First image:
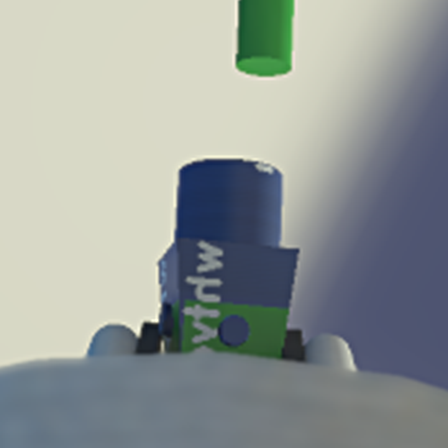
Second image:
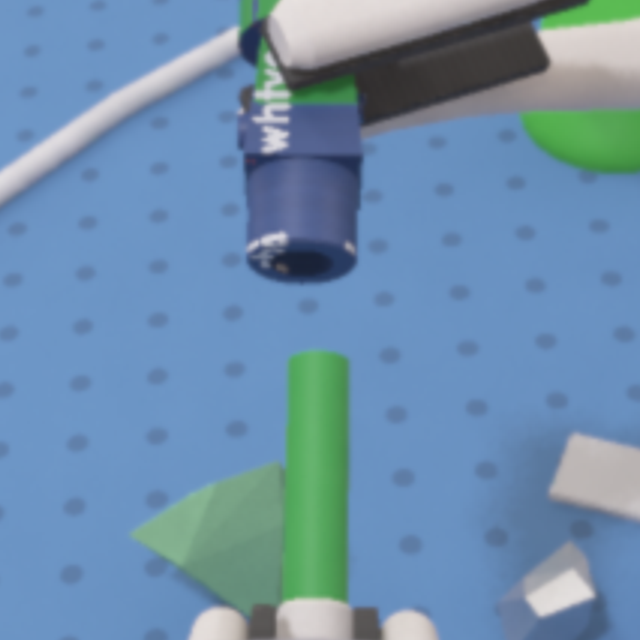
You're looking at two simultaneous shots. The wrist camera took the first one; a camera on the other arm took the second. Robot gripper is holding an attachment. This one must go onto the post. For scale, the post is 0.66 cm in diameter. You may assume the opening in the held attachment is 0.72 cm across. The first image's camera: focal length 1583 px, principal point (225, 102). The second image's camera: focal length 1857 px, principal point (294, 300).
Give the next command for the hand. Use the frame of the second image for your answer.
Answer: Move the attachment 2.1 mm right and 2.9 mm to the near side. Then push it straight on.
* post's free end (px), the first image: (263, 67)
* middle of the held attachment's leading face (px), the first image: (230, 172)
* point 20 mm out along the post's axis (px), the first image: (256, 232)
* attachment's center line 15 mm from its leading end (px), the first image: (224, 299)
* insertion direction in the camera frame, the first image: [0.05, -0.95, 0.31]
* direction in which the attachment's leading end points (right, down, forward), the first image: [0.05, -0.95, 0.31]
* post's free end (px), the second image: (319, 361)
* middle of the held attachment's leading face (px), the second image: (301, 263)
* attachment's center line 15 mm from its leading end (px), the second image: (303, 142)
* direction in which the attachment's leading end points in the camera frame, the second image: [-0.02, 0.92, -0.39]
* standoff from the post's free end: 12.6 mm
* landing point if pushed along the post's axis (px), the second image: (299, 371)
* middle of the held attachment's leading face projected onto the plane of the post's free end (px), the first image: (235, 70)
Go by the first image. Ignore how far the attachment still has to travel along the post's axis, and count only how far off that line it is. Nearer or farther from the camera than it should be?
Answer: farther
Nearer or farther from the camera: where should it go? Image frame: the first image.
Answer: nearer
